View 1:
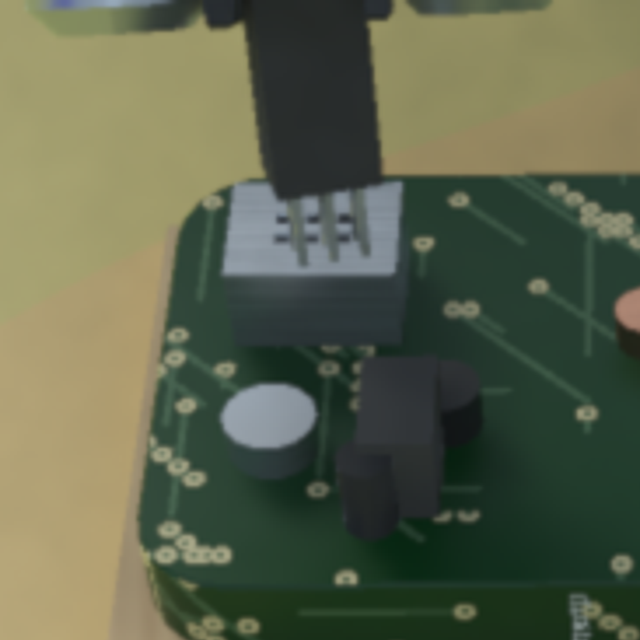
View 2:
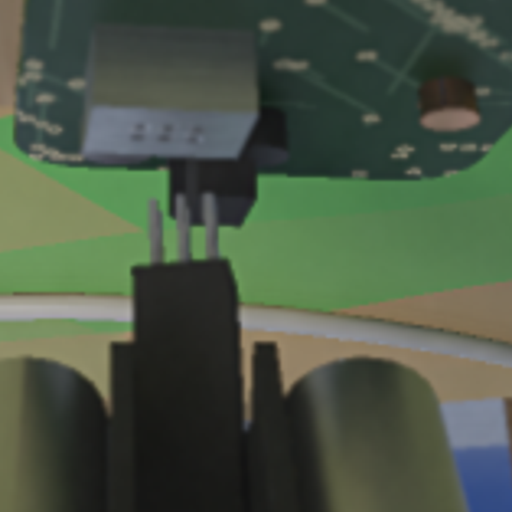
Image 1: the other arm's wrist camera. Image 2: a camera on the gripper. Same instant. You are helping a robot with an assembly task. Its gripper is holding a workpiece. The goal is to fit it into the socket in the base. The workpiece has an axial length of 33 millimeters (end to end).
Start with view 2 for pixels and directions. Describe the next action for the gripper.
Tilt the workpiece's tail end 9 degrees to the far side, pivoting on its tip. Twist it 17 degrees clockwise, as seen from its tail end. Move the workpiece 1 mm left and 8 mm to the near side. Then slide it straight in.
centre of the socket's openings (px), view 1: x=313, y=228
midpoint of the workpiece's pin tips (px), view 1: x=331, y=252
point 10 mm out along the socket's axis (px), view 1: x=299, y=127
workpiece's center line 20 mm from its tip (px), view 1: x=304, y=14
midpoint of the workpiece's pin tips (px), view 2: x=183, y=203
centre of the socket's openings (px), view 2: x=167, y=133
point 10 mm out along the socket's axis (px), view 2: x=168, y=249
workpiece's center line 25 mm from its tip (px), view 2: x=193, y=500
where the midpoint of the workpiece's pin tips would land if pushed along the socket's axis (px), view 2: x=182, y=162
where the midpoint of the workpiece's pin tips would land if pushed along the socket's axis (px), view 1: x=336, y=289
